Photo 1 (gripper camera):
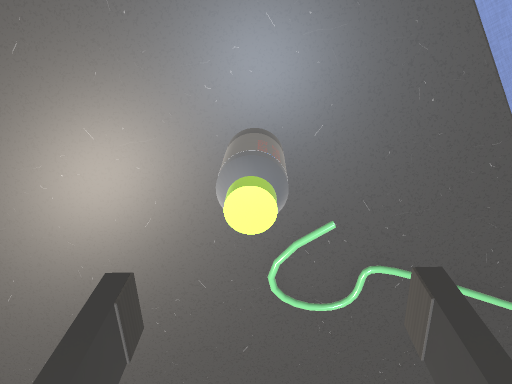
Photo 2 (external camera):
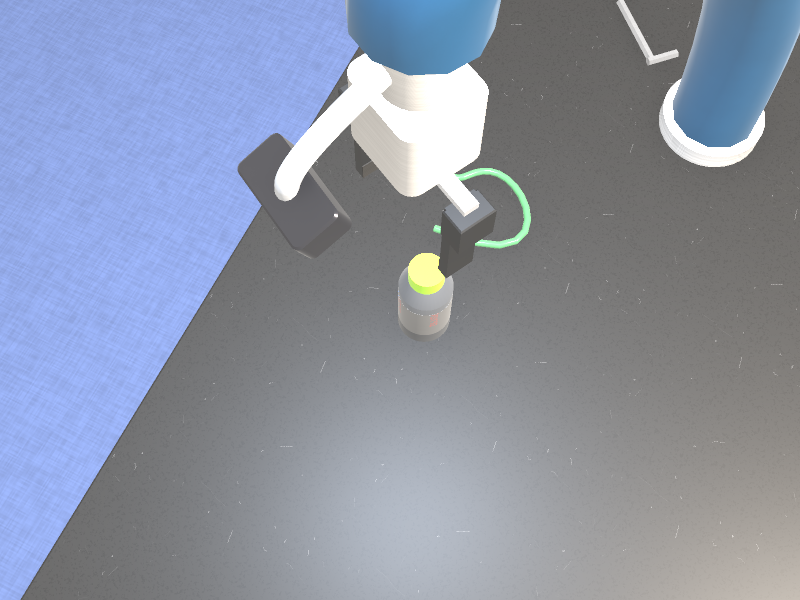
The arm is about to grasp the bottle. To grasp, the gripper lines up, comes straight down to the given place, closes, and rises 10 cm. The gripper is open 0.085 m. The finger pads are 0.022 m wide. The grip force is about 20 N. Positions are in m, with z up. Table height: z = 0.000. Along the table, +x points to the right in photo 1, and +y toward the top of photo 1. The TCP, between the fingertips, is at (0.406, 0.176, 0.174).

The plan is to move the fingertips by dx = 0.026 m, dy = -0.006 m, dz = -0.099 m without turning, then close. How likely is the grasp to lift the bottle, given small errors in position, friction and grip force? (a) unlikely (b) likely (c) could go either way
a

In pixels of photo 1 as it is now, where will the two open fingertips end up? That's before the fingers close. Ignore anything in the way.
(238, 195) and (391, 191)

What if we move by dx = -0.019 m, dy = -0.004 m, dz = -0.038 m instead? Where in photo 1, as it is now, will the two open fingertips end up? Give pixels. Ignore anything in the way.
(122, 249) and (327, 244)

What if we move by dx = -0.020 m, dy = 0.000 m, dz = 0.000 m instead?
(78, 300) and (344, 295)

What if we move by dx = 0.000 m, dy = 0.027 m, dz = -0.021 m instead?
(148, 198) and (398, 191)

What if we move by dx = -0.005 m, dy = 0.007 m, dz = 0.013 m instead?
(104, 310) and (409, 306)

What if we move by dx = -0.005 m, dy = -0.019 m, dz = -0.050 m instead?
(166, 264) and (353, 261)

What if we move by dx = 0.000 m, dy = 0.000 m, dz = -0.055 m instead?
(176, 221) and (365, 217)

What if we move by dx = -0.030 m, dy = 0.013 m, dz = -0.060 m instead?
(110, 191) and (299, 186)
